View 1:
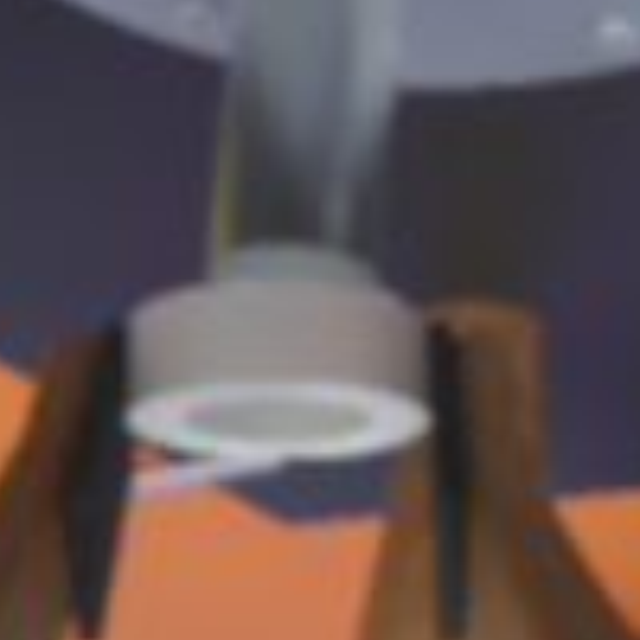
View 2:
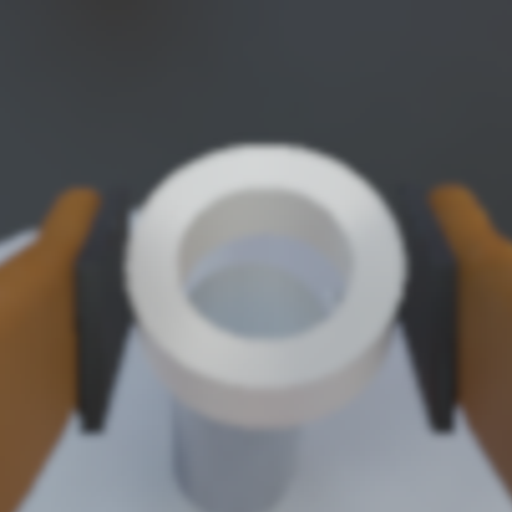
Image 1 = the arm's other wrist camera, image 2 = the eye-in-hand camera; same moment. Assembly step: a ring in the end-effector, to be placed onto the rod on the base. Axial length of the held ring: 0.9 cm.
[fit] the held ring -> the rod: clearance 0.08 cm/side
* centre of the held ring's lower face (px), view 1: [278, 325]
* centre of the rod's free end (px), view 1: [293, 283]
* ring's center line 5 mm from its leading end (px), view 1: [278, 381]
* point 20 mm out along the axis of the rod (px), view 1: [275, 502]
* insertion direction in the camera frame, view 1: [0.07, -0.93, 0.36]
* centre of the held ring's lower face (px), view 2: [265, 307]
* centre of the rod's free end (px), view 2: [252, 332]
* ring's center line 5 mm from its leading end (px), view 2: [264, 280]
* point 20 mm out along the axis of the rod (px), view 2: [265, 244]
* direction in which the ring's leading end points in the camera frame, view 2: [0.04, 0.60, 0.80]
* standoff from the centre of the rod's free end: 0.36 cm
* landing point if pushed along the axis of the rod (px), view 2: [262, 321]
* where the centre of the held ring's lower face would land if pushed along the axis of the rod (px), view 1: [281, 288]

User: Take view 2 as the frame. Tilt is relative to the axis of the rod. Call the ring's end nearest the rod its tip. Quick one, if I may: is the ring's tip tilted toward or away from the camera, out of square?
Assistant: Toward

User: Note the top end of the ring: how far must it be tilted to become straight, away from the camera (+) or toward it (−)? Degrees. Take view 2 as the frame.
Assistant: -5°

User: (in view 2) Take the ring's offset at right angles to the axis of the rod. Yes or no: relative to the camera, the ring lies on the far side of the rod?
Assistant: Yes

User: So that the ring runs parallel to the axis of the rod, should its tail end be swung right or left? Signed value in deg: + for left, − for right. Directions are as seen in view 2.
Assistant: -5

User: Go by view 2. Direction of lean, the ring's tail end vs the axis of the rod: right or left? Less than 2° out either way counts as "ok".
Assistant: left

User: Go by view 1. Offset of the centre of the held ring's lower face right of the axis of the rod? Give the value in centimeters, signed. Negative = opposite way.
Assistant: -0.10

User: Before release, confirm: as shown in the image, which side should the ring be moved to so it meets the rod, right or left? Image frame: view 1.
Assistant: Right
